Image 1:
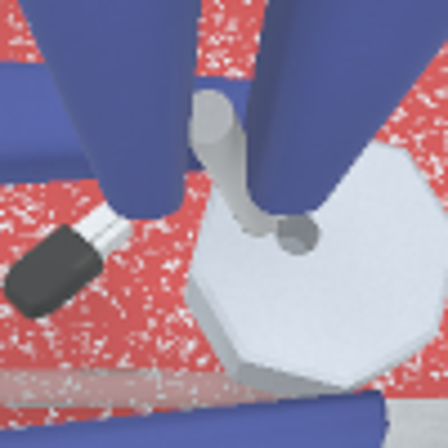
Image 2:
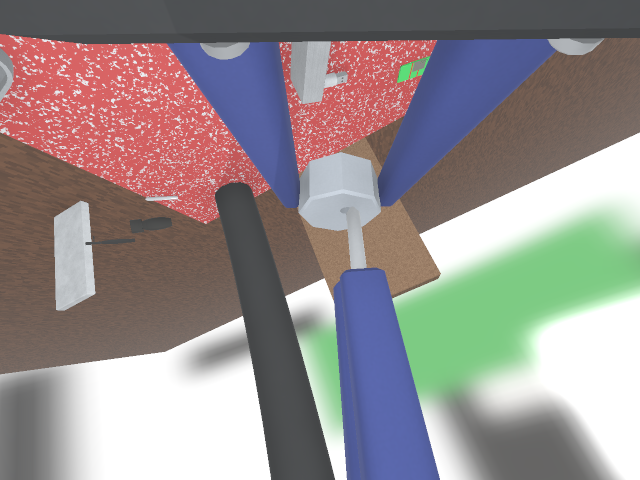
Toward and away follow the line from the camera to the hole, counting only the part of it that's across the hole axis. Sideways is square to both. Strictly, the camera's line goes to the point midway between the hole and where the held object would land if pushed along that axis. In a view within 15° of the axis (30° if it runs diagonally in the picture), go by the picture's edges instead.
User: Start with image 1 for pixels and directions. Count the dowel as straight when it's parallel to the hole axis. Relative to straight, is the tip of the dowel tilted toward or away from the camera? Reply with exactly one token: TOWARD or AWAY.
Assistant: AWAY
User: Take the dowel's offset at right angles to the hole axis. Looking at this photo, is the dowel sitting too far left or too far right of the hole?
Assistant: It's sitting too far left.
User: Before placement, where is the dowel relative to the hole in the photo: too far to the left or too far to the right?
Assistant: It's too far to the left.
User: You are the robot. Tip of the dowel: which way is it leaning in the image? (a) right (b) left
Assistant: a
